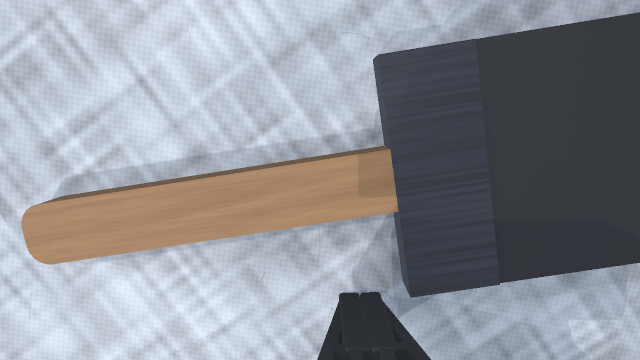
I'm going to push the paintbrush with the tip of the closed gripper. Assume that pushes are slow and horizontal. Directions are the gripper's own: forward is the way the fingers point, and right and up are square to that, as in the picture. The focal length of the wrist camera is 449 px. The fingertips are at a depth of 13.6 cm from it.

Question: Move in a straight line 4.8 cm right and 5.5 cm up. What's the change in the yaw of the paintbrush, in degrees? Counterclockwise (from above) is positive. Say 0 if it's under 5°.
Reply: 23

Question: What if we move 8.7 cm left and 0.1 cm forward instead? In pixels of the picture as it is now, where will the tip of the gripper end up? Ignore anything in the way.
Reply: (77, 326)

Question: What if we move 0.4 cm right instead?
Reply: (373, 322)
